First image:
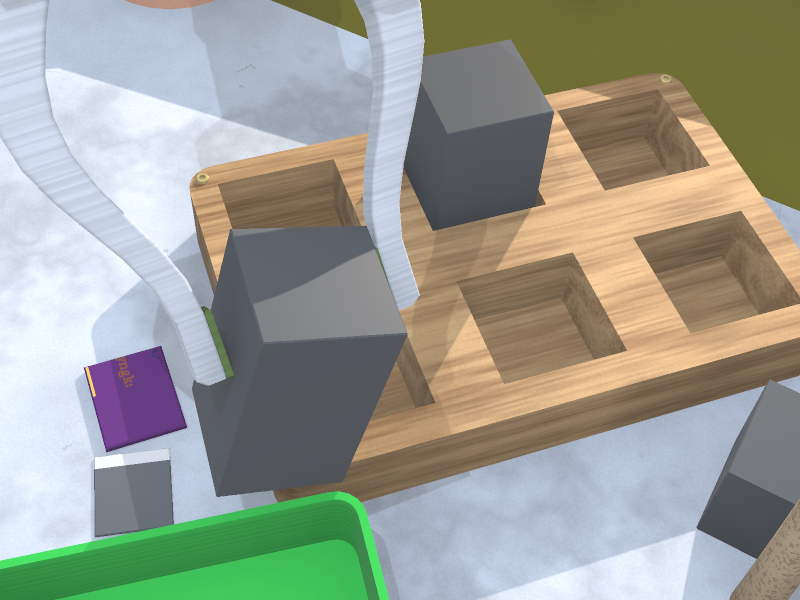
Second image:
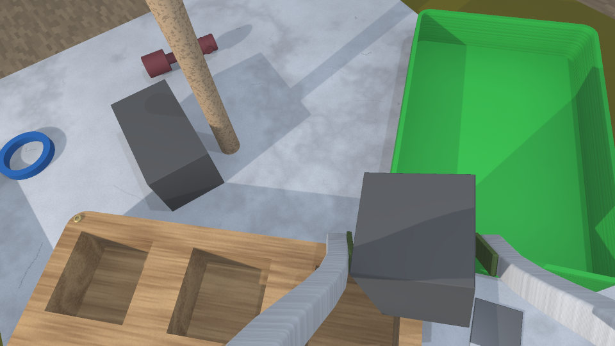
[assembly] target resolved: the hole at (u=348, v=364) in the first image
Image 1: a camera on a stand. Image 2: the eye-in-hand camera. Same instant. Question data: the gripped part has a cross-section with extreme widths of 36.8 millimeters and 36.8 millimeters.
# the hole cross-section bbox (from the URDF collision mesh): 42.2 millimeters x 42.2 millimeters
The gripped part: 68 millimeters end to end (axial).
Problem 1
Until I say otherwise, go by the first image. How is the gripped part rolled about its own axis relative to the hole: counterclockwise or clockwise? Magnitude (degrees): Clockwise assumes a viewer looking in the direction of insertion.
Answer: clockwise, 2.1 degrees
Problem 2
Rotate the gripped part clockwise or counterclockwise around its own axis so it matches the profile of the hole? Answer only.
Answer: counterclockwise
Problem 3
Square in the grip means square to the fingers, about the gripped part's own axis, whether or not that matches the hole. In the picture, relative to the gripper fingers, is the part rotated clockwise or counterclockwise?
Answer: It's rotated clockwise.
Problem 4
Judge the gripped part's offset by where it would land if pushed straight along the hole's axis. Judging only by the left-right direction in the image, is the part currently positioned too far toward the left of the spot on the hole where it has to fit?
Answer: Yes
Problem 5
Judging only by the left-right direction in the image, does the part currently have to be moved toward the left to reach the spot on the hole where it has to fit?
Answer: No
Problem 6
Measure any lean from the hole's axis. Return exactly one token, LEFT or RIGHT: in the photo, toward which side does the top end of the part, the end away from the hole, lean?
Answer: RIGHT
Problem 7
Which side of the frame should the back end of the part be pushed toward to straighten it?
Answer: Left
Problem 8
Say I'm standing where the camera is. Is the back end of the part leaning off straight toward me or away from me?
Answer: Away
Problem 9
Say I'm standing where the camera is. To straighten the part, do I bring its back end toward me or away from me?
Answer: Toward
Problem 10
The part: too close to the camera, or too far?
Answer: Too close
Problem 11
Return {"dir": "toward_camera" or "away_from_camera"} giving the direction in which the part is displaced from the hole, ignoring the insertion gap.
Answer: {"dir": "toward_camera"}
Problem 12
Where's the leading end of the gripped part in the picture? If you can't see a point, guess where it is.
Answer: (266, 435)
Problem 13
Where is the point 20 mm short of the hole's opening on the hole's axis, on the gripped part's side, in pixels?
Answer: (348, 327)
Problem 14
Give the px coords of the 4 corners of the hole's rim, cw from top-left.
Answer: (265, 328), (391, 297), (435, 402), (301, 439)
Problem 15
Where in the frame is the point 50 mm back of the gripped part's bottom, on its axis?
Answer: (302, 326)
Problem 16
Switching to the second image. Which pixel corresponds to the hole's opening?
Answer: (353, 316)
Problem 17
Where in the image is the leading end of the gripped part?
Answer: (426, 279)
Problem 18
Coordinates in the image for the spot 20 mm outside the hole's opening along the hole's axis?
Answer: (355, 308)
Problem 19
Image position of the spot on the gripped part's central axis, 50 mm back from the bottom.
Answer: (417, 242)
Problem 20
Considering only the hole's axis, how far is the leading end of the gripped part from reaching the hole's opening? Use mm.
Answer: 6.3 mm
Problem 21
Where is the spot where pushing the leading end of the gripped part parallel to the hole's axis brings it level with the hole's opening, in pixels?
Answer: (423, 282)
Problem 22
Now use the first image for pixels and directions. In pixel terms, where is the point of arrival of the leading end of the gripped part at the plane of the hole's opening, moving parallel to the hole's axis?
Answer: (267, 446)
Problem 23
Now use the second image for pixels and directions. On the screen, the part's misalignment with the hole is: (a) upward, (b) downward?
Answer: (a) upward
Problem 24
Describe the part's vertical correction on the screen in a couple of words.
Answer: Move it down
